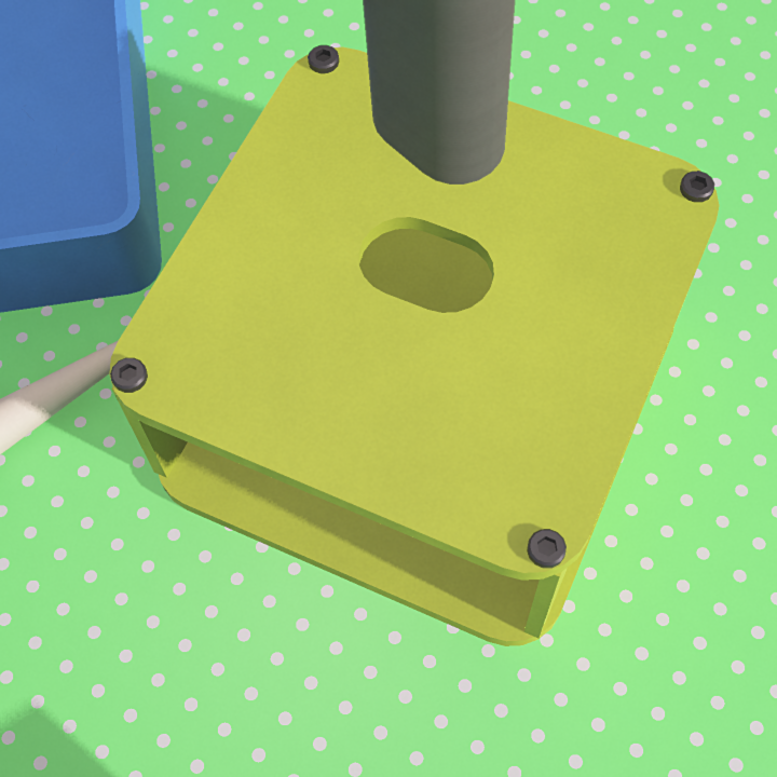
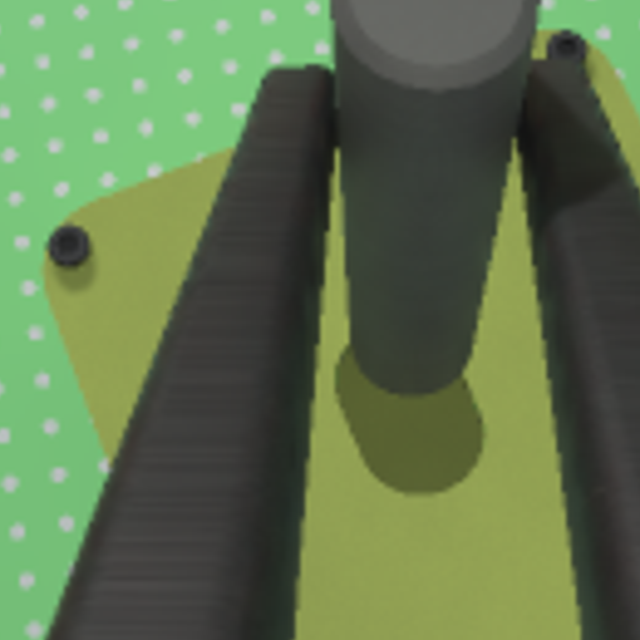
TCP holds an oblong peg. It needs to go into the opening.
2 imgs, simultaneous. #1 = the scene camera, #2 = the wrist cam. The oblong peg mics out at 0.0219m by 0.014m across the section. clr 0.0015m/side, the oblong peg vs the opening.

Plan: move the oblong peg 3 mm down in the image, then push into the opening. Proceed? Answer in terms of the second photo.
No. Twist the oblong peg 22° counterclockwise, as seen from its tail end. Then make that move, and guide it straight in.

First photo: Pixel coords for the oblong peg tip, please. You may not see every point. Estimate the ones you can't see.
(438, 135)

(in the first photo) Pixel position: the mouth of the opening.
(425, 263)

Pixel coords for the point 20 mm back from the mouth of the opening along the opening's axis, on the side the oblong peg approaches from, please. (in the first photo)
(426, 198)

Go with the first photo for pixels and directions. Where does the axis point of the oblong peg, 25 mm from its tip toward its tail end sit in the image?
(437, 15)

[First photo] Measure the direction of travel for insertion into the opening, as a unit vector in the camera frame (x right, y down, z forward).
[0.02, 0.45, 0.89]

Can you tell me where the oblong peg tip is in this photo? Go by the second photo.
(411, 305)

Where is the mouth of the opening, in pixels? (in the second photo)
(409, 407)

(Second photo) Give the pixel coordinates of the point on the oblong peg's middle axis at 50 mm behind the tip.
(421, 150)

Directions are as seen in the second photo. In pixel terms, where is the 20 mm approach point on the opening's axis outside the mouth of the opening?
(407, 371)

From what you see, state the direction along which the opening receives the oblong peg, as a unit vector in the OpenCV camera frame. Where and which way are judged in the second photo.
[-0.01, 0.45, 0.89]

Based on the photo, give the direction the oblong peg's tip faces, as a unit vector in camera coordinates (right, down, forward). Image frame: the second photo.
[-0.03, 0.45, 0.89]

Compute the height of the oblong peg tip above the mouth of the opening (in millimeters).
40 mm

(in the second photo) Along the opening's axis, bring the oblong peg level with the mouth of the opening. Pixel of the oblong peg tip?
(412, 386)

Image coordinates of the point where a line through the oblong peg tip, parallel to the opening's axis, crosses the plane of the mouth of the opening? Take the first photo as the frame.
(435, 275)
